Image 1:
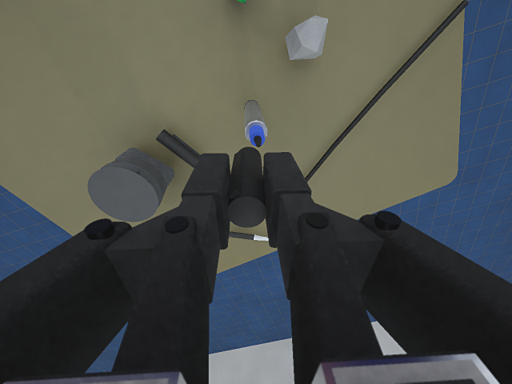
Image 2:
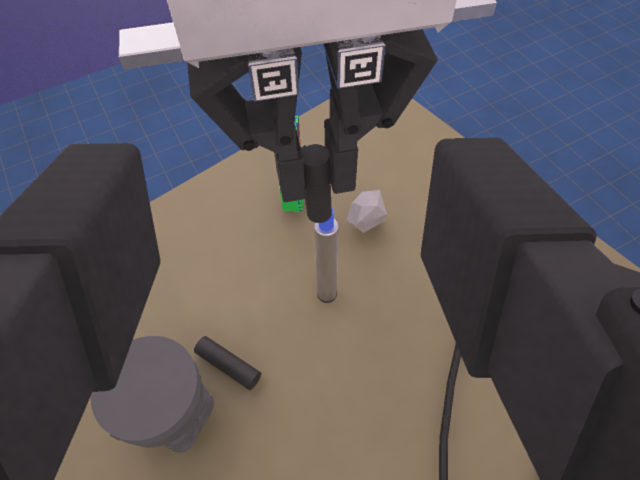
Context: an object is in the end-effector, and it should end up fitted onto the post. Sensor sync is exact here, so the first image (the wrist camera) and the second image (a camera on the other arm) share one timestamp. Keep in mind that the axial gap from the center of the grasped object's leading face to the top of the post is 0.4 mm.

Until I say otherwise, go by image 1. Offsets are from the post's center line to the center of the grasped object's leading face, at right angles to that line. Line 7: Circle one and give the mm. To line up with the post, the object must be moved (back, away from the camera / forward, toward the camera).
Forward, toward the camera, 7 mm
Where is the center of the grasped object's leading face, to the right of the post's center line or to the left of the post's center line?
left
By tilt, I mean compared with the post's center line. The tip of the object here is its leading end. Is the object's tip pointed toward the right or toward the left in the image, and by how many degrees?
Toward the right, 2°
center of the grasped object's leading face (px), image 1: [248, 158]
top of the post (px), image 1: [258, 144]
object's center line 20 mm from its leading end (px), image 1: [248, 176]
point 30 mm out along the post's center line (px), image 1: [263, 169]
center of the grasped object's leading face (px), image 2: [319, 213]
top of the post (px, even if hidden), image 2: [326, 201]
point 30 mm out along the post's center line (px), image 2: [325, 164]
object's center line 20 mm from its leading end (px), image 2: [317, 190]
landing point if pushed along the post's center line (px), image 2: [319, 213]
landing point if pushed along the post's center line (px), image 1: [248, 158]
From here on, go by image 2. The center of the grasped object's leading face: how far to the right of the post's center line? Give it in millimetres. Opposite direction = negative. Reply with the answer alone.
-4
